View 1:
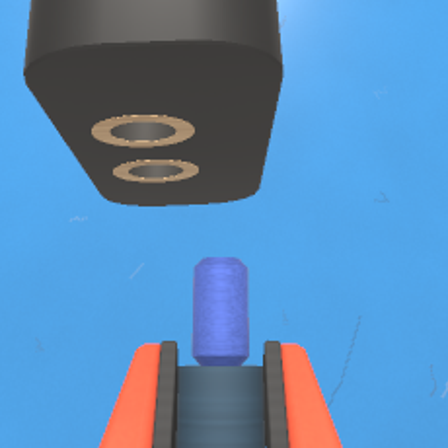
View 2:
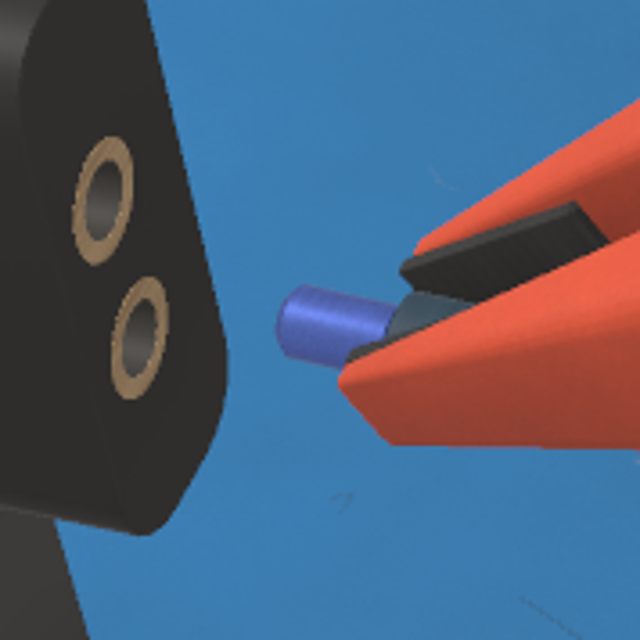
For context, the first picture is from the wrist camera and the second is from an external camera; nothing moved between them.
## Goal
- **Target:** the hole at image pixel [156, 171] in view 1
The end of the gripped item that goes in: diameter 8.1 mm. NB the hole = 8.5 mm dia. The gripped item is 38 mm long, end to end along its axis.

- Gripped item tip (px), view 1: (220, 259)
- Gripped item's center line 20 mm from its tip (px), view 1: (220, 416)
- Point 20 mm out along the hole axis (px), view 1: (155, 314)
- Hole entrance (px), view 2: (139, 338)
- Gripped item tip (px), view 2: (287, 319)
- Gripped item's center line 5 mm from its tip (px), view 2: (329, 328)
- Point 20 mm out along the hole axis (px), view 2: (311, 369)
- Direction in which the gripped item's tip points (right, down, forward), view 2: [-0.91, -0.17, 0.39]
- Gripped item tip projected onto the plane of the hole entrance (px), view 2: (180, 300)
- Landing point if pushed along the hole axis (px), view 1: (217, 174)
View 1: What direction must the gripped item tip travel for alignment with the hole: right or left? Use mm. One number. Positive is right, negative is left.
-9.5
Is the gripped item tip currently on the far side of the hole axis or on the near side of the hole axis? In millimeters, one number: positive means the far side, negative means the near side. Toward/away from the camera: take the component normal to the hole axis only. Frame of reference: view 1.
3.0
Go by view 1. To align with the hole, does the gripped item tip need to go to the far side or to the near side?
Near side
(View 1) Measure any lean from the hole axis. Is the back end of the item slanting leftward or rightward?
It slants leftward.
